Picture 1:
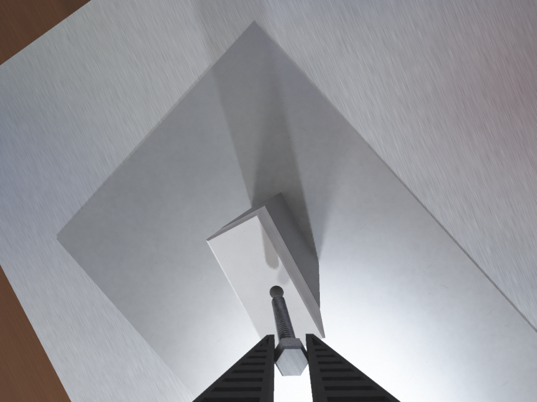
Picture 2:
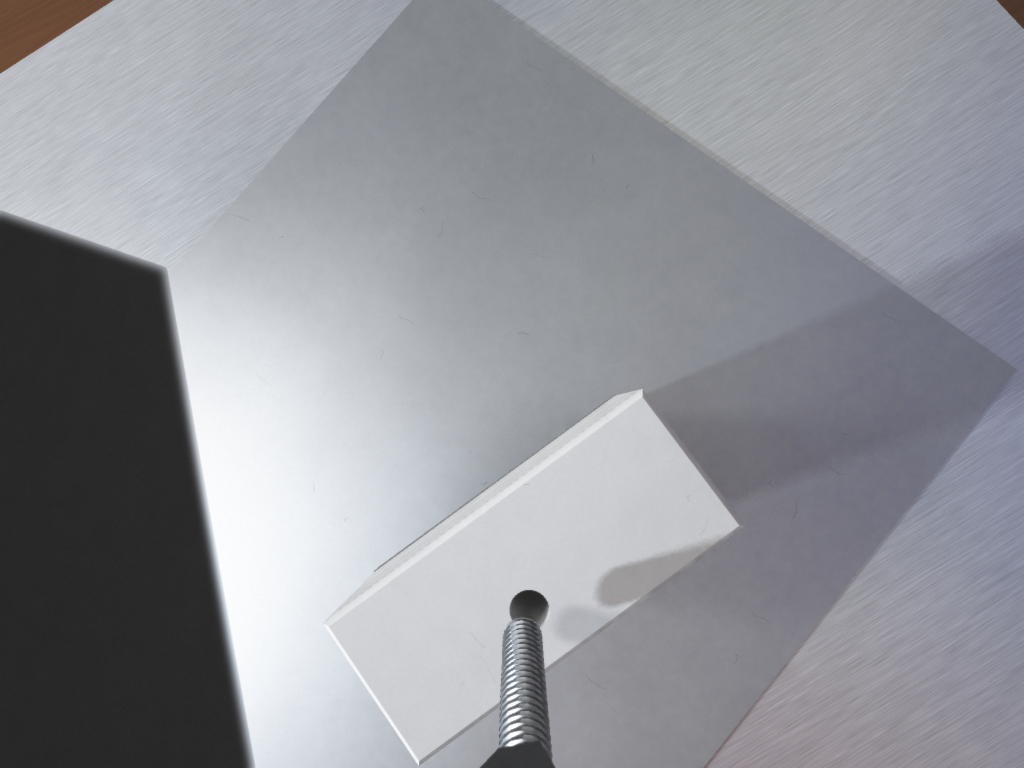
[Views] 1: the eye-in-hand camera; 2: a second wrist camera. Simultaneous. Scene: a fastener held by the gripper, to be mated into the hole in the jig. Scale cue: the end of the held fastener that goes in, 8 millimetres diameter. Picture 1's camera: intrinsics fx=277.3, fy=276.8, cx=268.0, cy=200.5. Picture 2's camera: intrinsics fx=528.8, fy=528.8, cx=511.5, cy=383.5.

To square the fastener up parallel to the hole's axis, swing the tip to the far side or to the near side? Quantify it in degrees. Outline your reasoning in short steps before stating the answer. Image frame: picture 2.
If it were straight, the fastener would be seen about 22° from end-on
It's seen about 31° from end-on
Its rear end leans 31 - 22 = 9° to the far side, so its tip points to the near side
=> far side, 9°

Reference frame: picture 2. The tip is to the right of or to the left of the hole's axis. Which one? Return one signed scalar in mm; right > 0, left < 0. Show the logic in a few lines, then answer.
Tip at (522, 635), hole at (529, 610)
Gap along the axis ≈ 8.7 mm
Pushed straight in, it lands at (523, 618)
Its miss has a component of 5.9 px left
Scale that way ≈ 4.63 px/mm
Offset = 5.9 / 4.63 = 1.3 mm
=> -1.3

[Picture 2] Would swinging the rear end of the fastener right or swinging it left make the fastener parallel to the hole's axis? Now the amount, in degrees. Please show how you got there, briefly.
Tip at (522, 635)
20 mm back along its center line: (523, 705)
If it were straight, that would be at (520, 686)
The difference has a component of 4.2 px right
At about 6.18 px/mm, that's 4.2 / 6.18 = 0.7 mm
Its rear end leans asin(0.7 / 20) = 2° that way, so its tip points left
=> left, 2°
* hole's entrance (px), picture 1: (276, 292)
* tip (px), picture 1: (278, 301)
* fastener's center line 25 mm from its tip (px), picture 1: (283, 324)
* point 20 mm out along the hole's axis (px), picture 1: (274, 307)
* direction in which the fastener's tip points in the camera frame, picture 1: [-0.07, -0.08, 0.99]
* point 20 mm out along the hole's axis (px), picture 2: (528, 651)
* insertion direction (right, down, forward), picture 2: [0.04, 0.06, 1.00]
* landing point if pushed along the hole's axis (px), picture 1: (279, 295)
